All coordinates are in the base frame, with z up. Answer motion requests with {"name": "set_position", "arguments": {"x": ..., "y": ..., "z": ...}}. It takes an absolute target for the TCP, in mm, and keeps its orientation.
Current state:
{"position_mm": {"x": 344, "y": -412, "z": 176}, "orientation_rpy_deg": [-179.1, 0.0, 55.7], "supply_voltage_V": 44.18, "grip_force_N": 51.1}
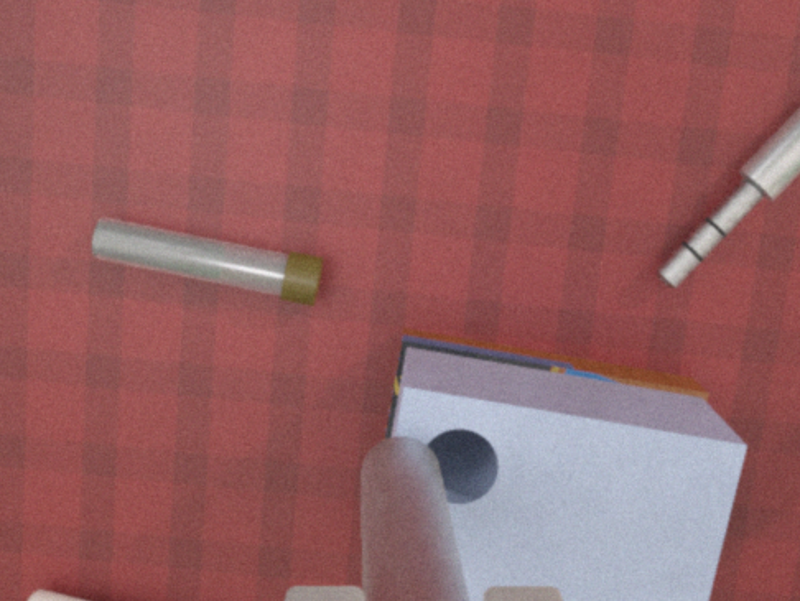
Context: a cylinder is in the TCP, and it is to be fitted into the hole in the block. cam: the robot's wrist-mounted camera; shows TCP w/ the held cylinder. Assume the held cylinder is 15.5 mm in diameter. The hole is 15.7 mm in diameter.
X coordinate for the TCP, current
344
